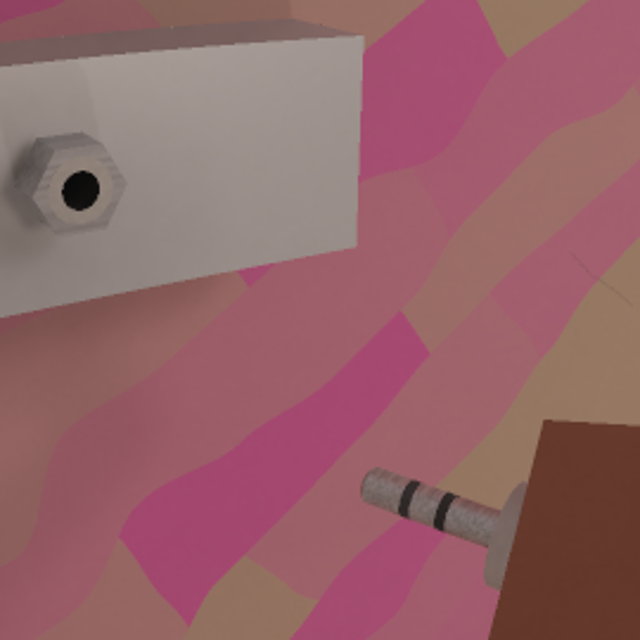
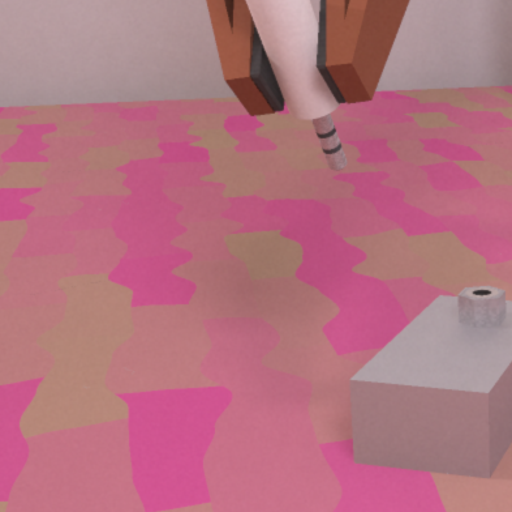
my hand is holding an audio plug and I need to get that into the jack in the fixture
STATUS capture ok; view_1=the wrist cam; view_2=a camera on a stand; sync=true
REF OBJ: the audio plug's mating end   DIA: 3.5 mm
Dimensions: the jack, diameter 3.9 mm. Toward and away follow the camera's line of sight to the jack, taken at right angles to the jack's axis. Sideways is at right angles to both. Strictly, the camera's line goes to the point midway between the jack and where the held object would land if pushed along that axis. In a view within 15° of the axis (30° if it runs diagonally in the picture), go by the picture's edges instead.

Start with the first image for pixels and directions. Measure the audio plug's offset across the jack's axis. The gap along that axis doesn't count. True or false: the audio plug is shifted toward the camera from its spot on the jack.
False

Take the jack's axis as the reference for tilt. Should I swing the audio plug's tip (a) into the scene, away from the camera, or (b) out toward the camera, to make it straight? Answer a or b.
a

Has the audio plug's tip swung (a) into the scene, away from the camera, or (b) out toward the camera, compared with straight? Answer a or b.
b

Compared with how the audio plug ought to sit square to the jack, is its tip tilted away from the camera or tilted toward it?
Toward it

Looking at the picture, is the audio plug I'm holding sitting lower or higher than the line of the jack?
lower

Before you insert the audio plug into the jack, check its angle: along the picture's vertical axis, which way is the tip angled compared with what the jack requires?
Down

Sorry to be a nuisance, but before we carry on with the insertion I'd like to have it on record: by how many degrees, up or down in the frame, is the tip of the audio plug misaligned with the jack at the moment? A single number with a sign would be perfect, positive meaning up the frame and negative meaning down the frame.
-15°

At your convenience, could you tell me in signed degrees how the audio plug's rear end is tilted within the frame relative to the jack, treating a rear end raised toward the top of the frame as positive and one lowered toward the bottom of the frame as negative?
+15°
